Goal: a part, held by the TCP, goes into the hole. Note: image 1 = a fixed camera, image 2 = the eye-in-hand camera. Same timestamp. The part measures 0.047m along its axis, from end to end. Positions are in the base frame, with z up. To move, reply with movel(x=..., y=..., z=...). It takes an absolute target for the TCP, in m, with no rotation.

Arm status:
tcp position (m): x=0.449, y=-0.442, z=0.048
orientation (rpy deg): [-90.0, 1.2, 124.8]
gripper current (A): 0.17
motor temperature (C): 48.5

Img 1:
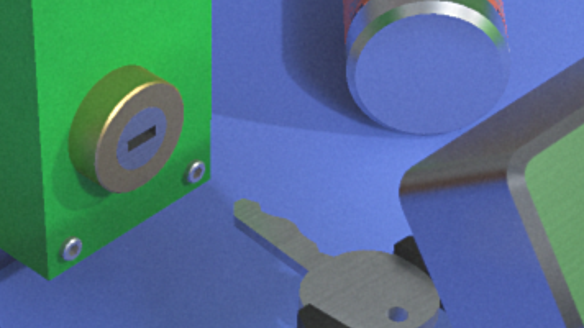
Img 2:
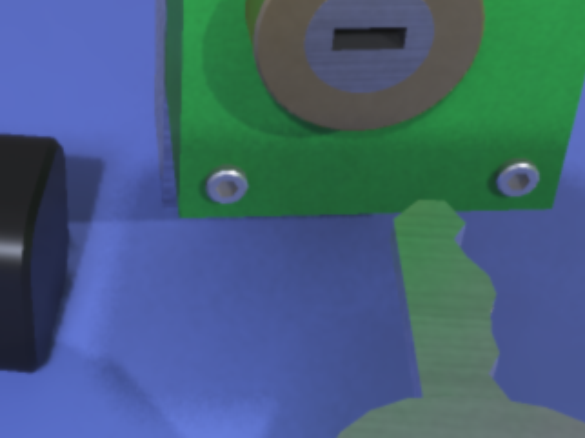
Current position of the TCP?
x=0.449, y=-0.442, z=0.048
